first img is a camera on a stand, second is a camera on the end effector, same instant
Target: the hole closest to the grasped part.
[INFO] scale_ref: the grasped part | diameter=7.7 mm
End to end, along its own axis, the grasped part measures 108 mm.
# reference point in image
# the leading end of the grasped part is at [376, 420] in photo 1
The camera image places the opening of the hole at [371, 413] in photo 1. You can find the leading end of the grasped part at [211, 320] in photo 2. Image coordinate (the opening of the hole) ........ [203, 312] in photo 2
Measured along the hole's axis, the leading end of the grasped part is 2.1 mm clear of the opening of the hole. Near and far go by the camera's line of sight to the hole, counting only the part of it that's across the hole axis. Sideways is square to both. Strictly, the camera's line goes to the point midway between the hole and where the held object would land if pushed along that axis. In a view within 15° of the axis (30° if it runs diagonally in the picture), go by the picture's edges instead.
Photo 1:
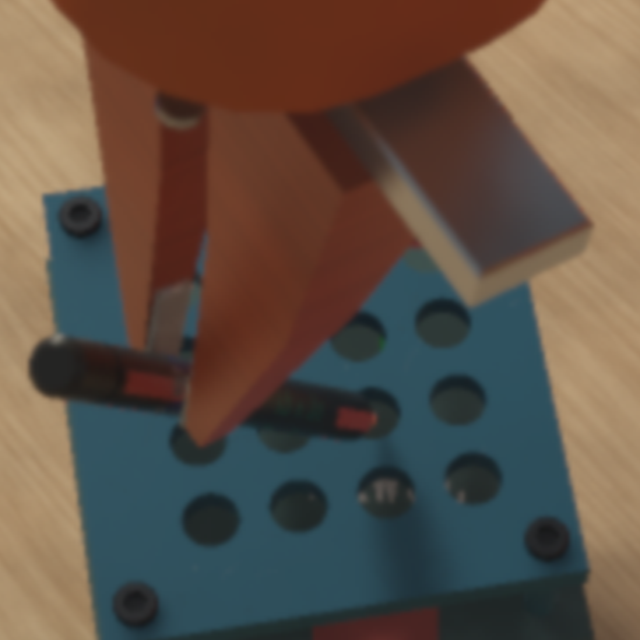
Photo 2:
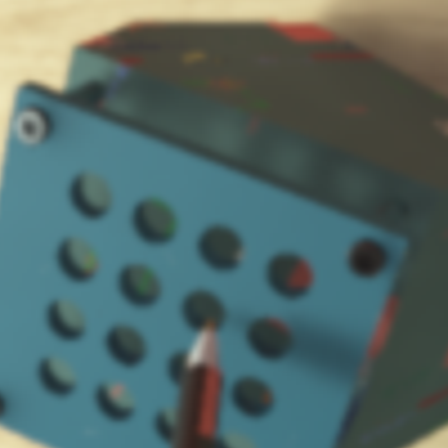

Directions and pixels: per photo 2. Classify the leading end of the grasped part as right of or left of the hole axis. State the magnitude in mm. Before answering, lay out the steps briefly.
Leading end at [211, 320], hole at [203, 312]
Gap along the axis ≈ 2.1 mm
Pushed straight in, it lands at [215, 315]
Its miss has a component of 11.4 px right
Scale that way ≈ 5.49 px/mm
Offset = 11.4 / 5.49 = 2.1 mm
Answer: right, 2.1 mm
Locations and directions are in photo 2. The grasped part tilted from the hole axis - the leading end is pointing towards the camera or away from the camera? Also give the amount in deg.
towards, 18°
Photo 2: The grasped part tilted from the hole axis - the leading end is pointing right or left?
left
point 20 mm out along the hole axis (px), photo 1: [370, 355]
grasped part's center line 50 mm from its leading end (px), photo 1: [246, 398]
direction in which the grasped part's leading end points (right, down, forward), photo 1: [0.32, 0.09, 0.94]
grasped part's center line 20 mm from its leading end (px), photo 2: [197, 417]
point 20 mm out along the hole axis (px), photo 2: [162, 364]
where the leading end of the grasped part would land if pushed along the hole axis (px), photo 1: [376, 426]
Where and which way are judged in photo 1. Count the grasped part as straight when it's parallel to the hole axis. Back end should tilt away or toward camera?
away
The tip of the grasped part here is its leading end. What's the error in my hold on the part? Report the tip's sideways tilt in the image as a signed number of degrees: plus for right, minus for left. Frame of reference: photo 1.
20°
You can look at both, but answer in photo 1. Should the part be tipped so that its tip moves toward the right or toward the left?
Its tip should move toward the left.
